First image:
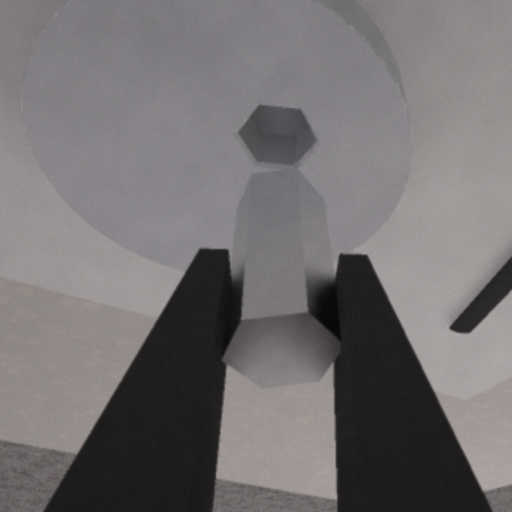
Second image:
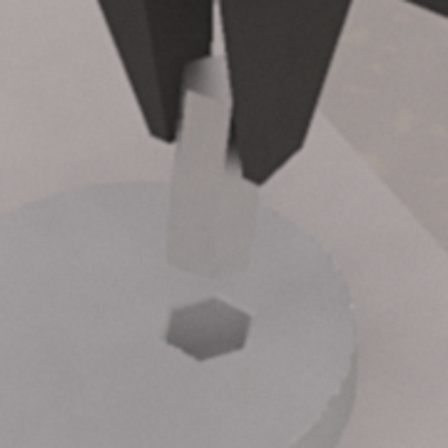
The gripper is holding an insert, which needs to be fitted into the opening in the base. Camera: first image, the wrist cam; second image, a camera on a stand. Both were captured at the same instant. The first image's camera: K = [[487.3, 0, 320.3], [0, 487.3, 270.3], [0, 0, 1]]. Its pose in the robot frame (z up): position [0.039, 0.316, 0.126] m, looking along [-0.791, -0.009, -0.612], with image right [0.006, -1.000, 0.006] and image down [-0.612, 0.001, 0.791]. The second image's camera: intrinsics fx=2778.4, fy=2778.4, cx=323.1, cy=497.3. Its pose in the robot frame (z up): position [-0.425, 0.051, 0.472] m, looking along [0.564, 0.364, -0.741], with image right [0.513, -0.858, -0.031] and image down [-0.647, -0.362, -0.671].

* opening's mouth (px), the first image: (277, 139)
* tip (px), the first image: (280, 204)
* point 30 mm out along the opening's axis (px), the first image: (271, 218)
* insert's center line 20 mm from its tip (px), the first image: (281, 256)
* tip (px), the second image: (206, 252)
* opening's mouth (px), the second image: (208, 326)
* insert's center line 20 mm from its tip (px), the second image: (215, 179)
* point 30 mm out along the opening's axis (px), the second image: (200, 231)
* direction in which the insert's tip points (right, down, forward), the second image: [-0.13, 0.76, 0.64]
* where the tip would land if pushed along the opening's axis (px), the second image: (213, 330)
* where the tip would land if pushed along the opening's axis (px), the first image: (284, 140)

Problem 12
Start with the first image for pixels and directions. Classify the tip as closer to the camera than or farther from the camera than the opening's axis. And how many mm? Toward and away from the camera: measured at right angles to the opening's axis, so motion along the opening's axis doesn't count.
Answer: 0.3 mm farther

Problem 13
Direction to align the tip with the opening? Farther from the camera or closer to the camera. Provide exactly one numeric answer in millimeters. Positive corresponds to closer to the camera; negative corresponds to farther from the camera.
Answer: 0.3

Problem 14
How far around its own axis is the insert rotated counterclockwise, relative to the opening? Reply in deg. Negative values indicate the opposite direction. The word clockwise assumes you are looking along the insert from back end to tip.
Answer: 13

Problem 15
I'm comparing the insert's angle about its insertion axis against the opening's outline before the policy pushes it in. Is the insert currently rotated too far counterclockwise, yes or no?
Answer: Yes.

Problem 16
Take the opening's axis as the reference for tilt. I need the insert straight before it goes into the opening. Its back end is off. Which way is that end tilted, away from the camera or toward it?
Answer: Toward the camera.

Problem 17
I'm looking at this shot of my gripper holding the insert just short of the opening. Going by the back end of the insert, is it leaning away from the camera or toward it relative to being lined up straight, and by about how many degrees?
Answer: Toward the camera, 12°

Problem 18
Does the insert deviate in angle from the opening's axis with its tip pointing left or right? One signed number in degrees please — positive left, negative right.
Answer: 2

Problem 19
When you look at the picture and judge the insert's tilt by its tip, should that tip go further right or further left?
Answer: The tip should go further right.

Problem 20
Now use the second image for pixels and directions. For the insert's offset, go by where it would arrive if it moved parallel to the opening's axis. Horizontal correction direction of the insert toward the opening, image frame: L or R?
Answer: L
